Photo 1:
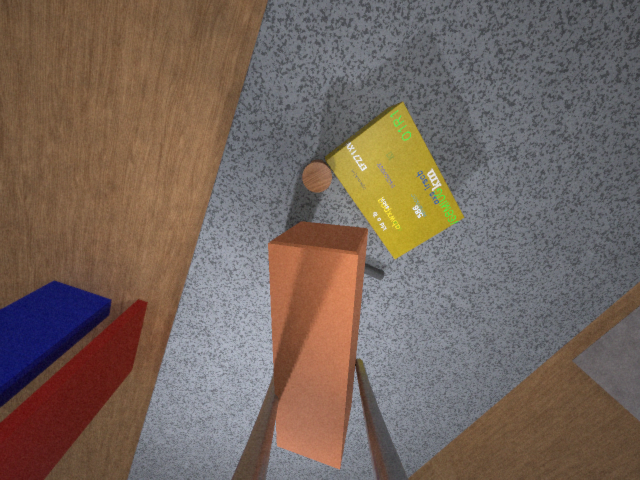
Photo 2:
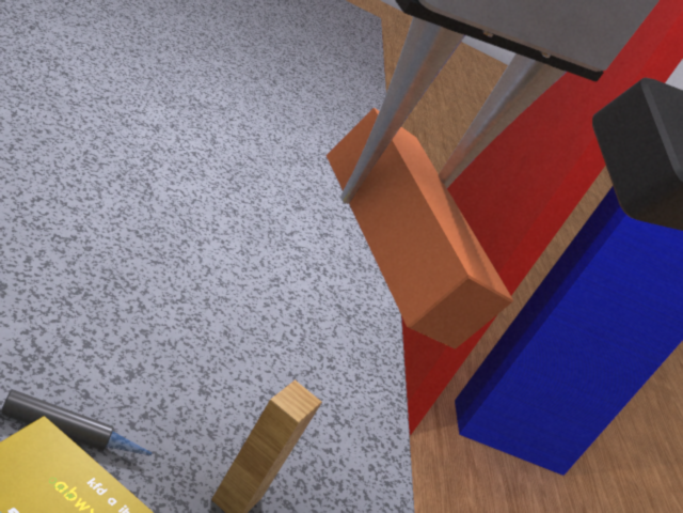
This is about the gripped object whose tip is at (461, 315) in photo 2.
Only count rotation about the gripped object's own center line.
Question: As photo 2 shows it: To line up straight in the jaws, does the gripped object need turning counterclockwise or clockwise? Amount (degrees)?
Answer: counterclockwise, 17°
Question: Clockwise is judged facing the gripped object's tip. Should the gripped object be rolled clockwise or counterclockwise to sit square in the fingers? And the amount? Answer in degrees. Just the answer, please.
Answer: counterclockwise, 17°
